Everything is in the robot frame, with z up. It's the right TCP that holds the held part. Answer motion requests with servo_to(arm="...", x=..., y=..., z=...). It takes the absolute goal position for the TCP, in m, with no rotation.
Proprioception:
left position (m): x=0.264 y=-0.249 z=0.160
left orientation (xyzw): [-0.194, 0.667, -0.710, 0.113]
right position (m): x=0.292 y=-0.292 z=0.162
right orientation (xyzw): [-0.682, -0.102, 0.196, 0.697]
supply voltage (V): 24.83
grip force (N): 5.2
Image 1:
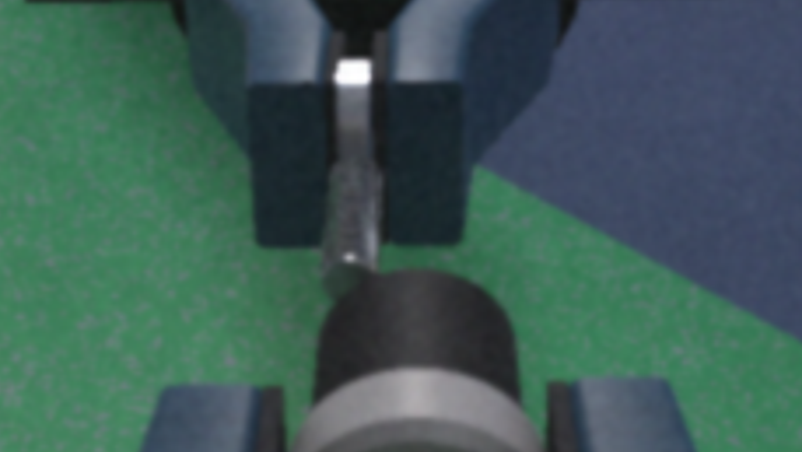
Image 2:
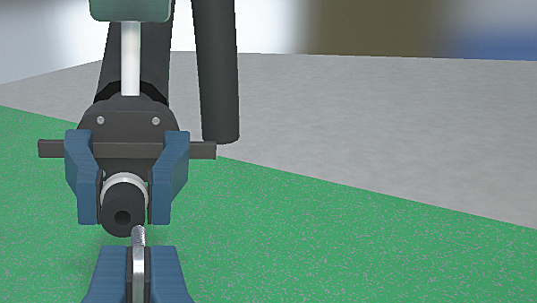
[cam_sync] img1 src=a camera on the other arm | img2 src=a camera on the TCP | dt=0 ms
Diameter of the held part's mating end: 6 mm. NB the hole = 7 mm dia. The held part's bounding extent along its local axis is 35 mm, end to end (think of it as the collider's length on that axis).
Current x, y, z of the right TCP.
x=0.292 y=-0.292 z=0.162
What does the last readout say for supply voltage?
24.83 V
